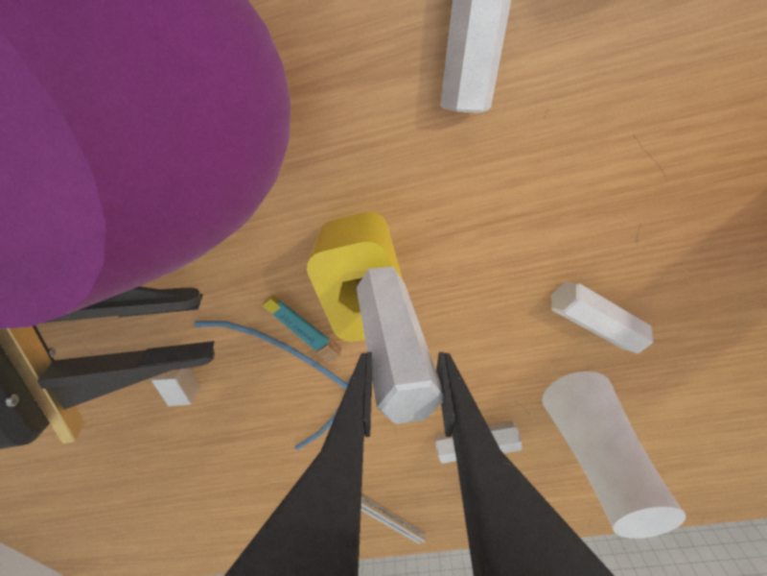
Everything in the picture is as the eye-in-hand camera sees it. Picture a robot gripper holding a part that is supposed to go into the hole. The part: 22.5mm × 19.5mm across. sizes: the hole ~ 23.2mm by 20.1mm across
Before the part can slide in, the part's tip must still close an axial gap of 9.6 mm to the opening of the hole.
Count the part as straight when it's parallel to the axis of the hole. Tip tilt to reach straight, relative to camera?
2° away from the camera.

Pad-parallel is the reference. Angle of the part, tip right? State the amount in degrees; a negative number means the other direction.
-9

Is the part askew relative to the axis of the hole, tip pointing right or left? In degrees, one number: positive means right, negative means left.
-9

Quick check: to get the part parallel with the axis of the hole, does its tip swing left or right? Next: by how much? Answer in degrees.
Right, 9°

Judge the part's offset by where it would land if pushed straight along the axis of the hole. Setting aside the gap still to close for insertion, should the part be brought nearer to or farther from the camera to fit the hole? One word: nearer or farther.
farther

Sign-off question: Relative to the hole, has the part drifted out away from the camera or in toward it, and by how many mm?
In toward the camera, 14.4 mm

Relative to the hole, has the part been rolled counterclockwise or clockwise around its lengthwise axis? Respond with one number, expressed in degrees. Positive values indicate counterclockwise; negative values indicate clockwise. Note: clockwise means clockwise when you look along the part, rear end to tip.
-15

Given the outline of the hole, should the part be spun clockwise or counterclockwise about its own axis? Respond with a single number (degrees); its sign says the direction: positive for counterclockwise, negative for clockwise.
15
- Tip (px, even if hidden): (380, 284)
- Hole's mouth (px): (359, 296)
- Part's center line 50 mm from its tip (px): (401, 365)
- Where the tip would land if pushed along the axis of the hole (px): (380, 273)
